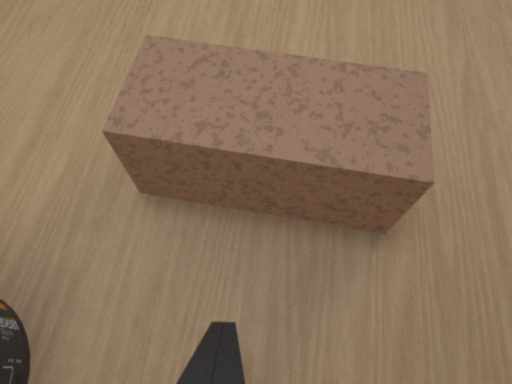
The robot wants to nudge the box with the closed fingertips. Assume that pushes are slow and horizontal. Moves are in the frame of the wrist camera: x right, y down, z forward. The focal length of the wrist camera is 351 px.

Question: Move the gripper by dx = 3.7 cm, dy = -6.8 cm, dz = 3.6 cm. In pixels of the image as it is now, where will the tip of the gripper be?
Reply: (313, 156)

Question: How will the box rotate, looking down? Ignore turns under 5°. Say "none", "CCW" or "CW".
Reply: CCW

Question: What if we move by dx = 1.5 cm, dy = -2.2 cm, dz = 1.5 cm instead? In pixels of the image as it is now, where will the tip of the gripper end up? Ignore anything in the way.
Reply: (266, 266)

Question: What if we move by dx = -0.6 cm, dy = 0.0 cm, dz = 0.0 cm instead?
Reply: (206, 338)

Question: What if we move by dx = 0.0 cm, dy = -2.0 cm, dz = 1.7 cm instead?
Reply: (227, 272)

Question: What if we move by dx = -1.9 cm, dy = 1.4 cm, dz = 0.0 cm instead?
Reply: (169, 377)

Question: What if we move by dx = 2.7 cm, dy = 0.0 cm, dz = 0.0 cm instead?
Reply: (300, 338)

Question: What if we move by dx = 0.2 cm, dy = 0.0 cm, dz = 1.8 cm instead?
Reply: (233, 320)

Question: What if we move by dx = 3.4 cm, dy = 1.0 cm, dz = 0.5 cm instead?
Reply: (316, 360)

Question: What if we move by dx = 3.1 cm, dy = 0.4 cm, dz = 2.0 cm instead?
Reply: (303, 329)
